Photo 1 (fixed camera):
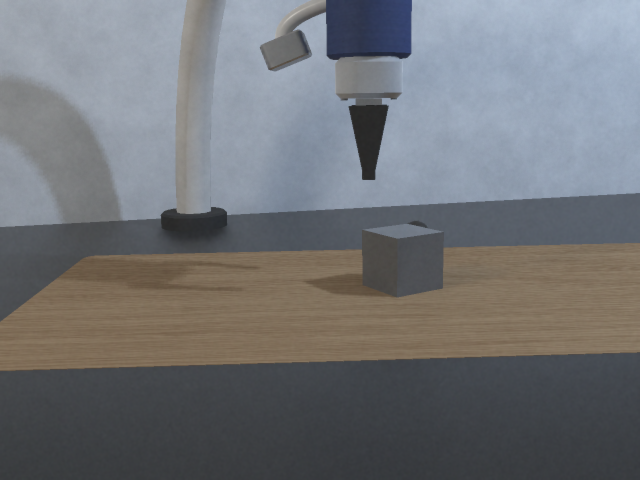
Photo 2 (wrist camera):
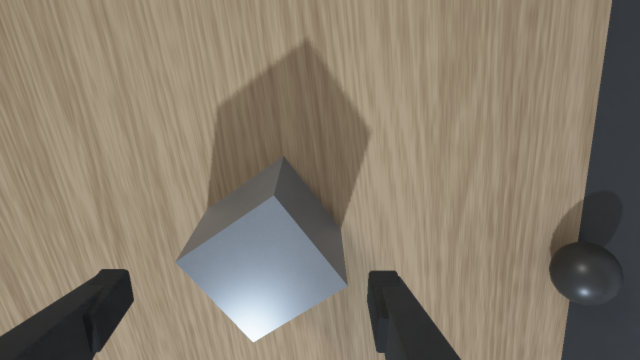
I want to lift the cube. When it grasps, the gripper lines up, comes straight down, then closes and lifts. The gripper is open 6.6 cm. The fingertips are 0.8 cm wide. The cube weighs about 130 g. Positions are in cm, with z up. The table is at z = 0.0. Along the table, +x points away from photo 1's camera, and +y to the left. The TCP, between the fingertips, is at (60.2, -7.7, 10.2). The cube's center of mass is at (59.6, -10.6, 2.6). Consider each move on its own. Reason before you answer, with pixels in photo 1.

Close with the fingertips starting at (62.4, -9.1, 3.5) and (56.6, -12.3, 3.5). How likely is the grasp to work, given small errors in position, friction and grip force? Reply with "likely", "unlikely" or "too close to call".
Open fingertips: (382, 243) and (424, 256)
Their height above the table: 3.5 cm
Way in: clear.
The fingers overlap it by 1.7 cm from their tips.
Width at the pads: 5.2 cm
Once gripped, the pads press on it head-on.
Weight: about 130 g
Center of mass: (402, 258), 0.1 cm horizontally from the middle of where it's gripped
The pads can hold that.
Answer: likely

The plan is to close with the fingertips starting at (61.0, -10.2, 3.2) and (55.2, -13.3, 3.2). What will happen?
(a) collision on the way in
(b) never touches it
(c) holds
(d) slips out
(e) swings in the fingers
Open fingertips: (395, 249) and (439, 262)
Their height above the table: 3.2 cm
Way in: a finger hits the cube at (390, 228).
Answer: a

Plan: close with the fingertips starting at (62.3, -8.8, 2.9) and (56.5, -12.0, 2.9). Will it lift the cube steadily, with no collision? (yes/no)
Open fingertips: (379, 249) and (421, 263)
Their height above the table: 2.9 cm
Way in: clear.
The fingers overlap it by 2.3 cm from their tips.
Width at the pads: 5.2 cm
Once gripped, the pads press on it head-on.
Weight: about 130 g
Center of mass: (402, 258), 0.3 cm horizontally from the middle of where it's gripped
The pads can hold that.
Answer: yes

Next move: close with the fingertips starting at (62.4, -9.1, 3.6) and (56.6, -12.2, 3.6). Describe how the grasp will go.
Open fingertips: (382, 242) and (424, 255)
Their height above the table: 3.6 cm
Way in: clear.
The fingers overlap it by 1.6 cm from their tips.
Width at the pads: 5.2 cm
Once gripped, the pads press on it head-on.
Weight: about 130 g
Center of mass: (402, 258), 0.0 cm horizontally from the middle of where it's gripped
The pads can hold that.
Answer: It's held firmly, and lifts cleanly.
